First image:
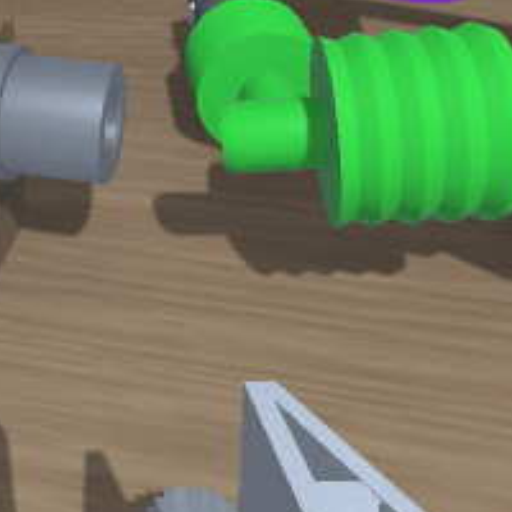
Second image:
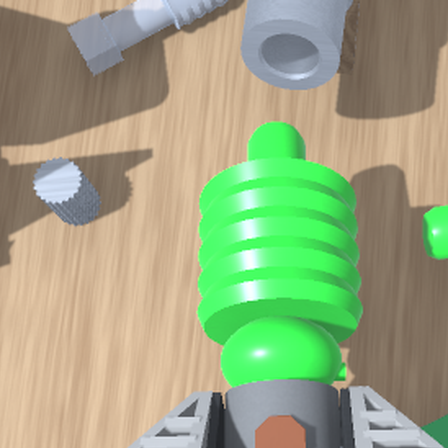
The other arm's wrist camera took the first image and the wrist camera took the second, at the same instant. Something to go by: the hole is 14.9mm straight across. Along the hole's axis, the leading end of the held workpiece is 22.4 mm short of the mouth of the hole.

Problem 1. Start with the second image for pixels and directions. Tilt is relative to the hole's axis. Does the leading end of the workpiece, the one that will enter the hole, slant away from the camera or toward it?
away
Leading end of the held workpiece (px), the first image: (221, 138)
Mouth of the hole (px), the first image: (113, 124)
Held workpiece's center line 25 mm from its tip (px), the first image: (351, 129)
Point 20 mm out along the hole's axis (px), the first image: (209, 135)
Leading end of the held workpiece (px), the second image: (276, 138)
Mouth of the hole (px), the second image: (290, 57)
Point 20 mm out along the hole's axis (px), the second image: (280, 129)
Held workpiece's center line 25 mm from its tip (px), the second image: (278, 227)
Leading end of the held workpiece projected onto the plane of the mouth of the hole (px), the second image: (287, 57)
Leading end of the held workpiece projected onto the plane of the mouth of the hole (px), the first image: (112, 125)
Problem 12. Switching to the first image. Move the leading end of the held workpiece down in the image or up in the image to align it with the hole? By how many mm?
Up, 0.3 mm
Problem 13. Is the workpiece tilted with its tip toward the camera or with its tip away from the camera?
It's tilted 4° with its tip toward the camera.
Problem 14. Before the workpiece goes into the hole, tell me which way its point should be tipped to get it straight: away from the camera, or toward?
Away
